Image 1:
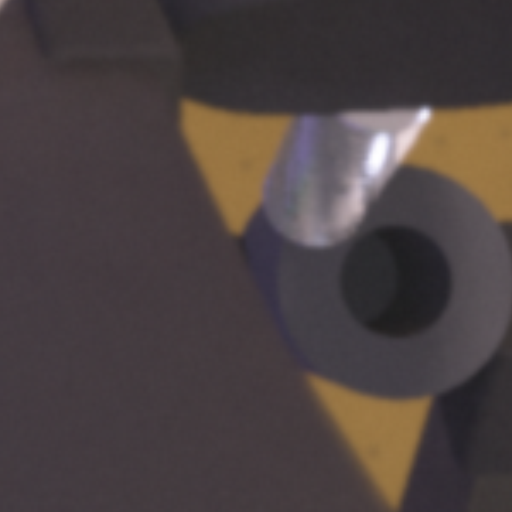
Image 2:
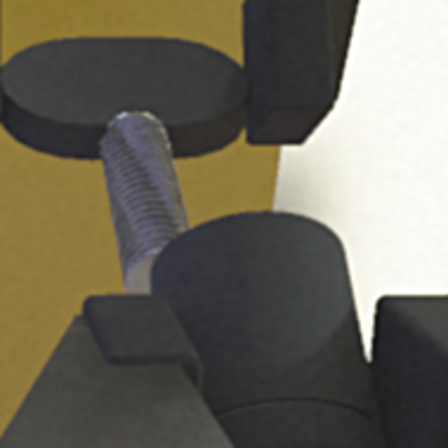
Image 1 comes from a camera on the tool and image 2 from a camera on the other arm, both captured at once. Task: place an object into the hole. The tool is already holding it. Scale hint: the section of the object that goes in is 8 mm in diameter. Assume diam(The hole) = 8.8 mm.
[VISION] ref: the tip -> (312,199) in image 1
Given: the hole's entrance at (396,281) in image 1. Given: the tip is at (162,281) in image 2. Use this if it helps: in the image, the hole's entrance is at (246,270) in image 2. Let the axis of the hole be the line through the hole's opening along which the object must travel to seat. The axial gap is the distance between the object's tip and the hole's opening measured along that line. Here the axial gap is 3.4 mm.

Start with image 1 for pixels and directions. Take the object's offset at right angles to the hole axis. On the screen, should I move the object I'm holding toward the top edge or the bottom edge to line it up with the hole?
bottom
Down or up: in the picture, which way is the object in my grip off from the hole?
up
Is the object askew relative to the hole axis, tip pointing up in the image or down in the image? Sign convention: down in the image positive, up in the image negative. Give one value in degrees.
16
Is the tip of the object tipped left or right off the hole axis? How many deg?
Right, 1°
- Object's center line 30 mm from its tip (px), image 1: (388,56)
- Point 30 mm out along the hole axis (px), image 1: (507,294)
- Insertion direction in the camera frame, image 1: [0.02, 0.08, 1.00]
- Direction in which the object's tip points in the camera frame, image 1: [0.04, 0.36, 0.93]
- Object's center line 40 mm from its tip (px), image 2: (119,81)
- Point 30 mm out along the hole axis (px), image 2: (212,44)
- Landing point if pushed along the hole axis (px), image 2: (165,309)
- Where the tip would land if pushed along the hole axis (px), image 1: (304,200)
